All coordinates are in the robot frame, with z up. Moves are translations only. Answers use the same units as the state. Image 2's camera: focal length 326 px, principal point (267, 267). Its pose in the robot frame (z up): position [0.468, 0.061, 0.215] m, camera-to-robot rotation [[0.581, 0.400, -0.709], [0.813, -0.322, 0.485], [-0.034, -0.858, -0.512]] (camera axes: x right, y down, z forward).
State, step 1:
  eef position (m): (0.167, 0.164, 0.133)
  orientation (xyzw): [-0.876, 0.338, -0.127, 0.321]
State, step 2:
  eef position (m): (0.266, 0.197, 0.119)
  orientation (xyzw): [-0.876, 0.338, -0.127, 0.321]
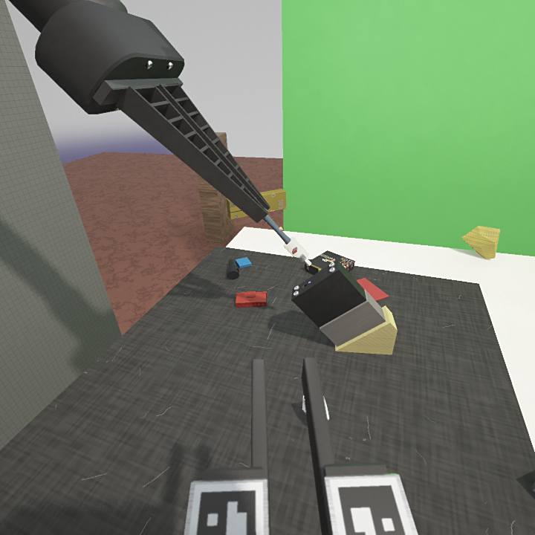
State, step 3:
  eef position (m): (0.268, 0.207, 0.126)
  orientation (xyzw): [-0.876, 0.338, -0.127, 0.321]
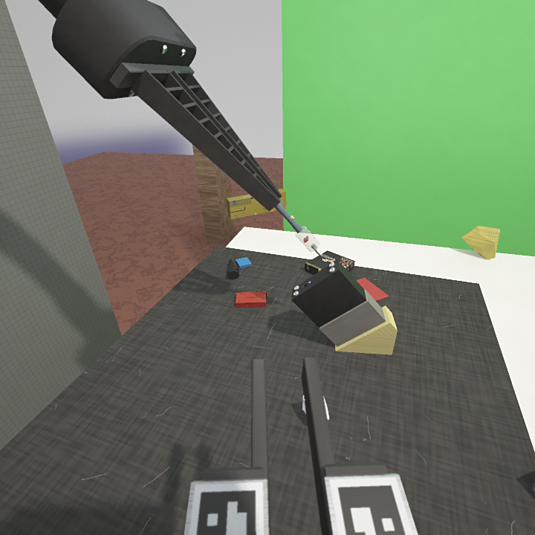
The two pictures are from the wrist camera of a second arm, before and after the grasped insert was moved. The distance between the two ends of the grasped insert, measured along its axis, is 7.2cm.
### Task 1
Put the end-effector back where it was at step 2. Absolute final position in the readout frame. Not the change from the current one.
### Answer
(0.266, 0.197, 0.119)
